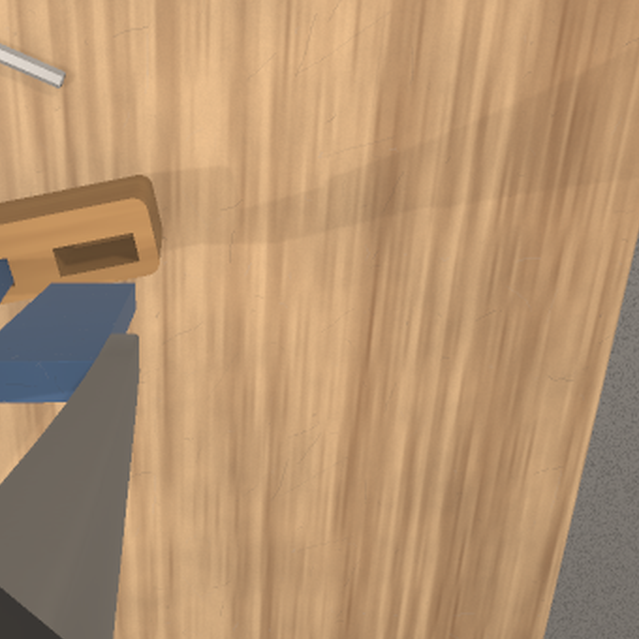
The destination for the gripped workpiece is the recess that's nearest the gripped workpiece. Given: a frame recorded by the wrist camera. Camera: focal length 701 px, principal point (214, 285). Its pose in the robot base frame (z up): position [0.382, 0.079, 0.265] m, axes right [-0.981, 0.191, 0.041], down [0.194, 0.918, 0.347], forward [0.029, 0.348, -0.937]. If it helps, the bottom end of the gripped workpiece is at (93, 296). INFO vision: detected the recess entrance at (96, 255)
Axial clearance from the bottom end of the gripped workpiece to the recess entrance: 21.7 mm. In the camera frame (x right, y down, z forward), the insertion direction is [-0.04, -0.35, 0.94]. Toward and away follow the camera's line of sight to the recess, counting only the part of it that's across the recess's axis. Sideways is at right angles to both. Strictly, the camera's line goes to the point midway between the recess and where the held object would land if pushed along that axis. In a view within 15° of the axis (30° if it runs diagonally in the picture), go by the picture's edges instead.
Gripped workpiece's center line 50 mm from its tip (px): (62, 340)
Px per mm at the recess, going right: 3.0
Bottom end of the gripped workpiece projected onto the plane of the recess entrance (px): (101, 273)
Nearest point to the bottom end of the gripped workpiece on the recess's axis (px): (88, 276)
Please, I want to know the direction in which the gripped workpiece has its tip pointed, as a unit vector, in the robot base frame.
[0.00, 0.16, -0.99]
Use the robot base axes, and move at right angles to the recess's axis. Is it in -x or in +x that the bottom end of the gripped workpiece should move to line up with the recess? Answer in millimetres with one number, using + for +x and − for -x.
+0.1
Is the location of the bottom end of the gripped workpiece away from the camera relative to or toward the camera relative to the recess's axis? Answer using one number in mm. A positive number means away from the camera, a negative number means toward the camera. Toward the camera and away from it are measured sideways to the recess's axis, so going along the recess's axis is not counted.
+5.5
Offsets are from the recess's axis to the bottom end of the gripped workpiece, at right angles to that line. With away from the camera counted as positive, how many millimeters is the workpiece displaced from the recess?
5.5 mm
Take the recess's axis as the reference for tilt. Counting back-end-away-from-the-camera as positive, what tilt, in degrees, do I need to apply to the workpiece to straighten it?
7.7 degrees
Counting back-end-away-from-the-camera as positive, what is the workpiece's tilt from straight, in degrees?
-7.7 degrees
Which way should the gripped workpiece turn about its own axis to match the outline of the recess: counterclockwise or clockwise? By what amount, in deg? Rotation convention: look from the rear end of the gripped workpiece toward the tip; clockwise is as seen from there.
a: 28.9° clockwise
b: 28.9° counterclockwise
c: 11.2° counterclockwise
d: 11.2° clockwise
c
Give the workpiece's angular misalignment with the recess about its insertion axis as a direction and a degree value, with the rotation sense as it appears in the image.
clockwise 11.2 deg
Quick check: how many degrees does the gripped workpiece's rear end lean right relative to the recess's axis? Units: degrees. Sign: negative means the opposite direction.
-4.6
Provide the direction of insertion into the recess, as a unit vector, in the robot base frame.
[0.00, 0.00, -1.00]
